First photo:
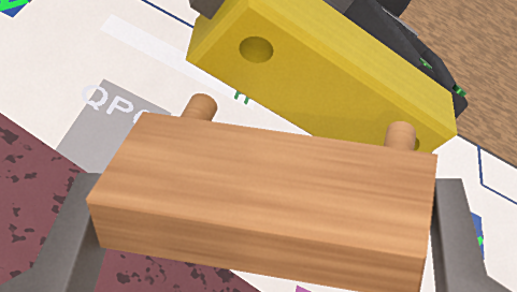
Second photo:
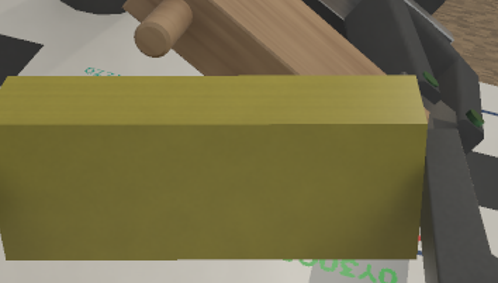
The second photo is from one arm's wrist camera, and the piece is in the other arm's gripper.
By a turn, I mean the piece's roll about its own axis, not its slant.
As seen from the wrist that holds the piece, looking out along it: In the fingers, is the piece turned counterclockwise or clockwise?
Clockwise
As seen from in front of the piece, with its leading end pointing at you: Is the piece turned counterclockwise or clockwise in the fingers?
Counterclockwise
